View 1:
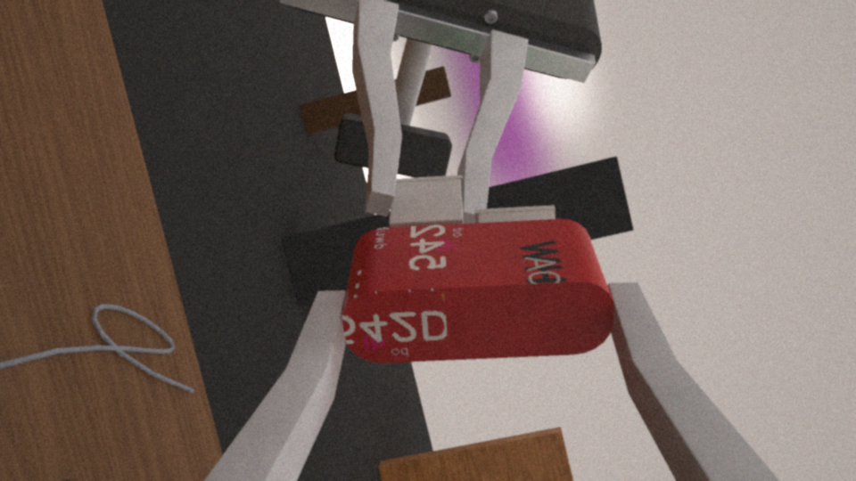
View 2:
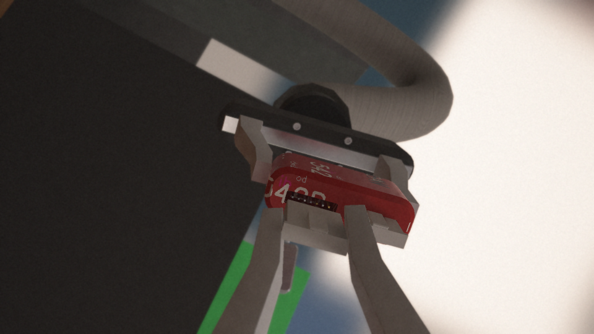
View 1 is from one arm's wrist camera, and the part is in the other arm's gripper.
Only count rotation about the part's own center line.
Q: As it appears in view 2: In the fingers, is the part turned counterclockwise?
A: No

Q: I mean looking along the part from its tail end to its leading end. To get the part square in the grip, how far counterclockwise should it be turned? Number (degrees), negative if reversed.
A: 19

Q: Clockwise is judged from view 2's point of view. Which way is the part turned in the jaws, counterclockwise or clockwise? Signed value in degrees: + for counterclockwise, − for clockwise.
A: -19
